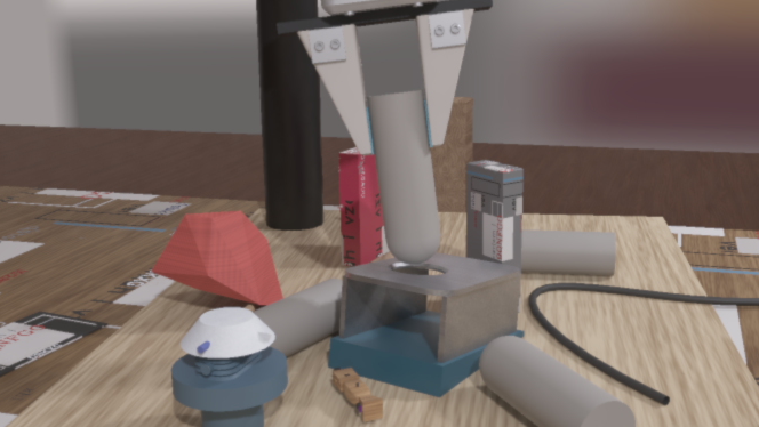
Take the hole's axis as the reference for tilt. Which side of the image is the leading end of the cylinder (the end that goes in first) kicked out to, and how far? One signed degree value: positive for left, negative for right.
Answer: -11°
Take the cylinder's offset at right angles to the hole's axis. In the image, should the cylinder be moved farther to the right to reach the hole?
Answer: Yes
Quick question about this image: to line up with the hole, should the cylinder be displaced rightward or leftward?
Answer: It should be displaced rightward.
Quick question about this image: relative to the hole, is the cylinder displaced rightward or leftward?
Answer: It's displaced leftward.
